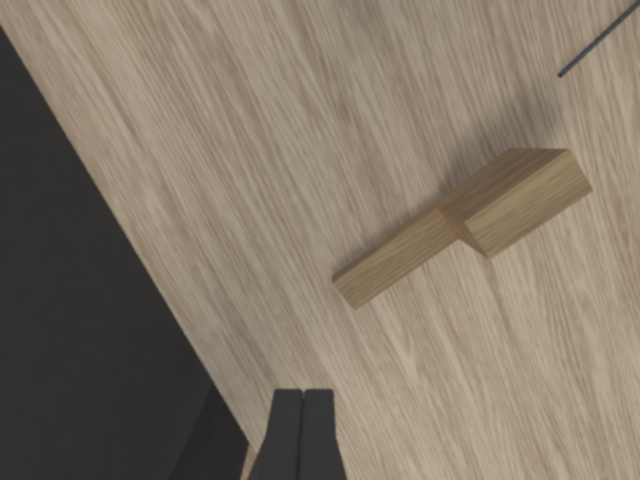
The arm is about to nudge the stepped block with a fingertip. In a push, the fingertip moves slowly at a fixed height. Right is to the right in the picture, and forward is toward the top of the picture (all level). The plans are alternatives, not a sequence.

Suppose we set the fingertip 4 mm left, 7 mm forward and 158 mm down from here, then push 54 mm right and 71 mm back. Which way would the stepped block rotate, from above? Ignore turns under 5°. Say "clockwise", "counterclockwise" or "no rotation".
counterclockwise

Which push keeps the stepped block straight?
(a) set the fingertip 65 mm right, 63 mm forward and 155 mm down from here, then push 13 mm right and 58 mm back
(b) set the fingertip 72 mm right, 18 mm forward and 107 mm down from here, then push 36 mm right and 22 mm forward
(b)
